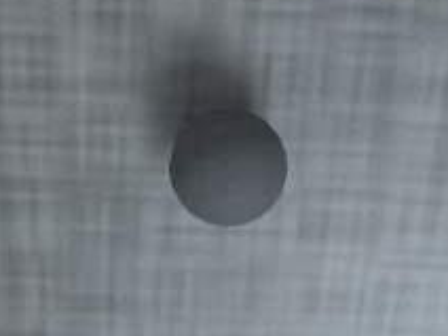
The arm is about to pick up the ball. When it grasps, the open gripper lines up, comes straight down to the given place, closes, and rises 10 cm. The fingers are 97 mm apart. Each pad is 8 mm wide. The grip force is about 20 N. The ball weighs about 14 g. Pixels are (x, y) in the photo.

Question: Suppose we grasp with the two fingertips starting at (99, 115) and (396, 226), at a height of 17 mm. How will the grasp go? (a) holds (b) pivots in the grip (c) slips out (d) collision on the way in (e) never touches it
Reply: a
